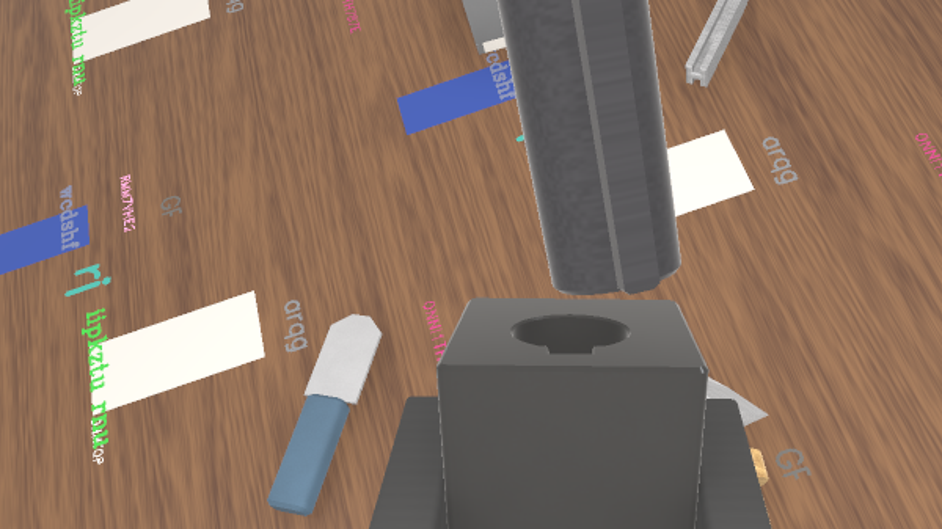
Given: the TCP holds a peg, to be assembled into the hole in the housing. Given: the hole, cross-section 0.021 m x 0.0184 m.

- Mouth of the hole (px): (570,330)
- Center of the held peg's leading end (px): (617,278)
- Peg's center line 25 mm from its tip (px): (581,56)
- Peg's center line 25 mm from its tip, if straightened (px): (624,52)
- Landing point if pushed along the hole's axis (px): (614,381)
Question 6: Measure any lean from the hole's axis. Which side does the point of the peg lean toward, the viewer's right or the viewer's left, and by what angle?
The viewer's right, 11°
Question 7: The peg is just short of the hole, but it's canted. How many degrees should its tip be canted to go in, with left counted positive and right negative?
+11°
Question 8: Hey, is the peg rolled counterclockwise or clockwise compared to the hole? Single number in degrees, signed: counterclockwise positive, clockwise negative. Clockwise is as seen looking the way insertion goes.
13
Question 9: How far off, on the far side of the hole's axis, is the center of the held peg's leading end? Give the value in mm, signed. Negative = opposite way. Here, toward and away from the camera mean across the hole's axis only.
-23.4
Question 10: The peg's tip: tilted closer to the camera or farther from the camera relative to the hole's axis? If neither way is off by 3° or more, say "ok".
ok
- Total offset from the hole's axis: 24.3 mm
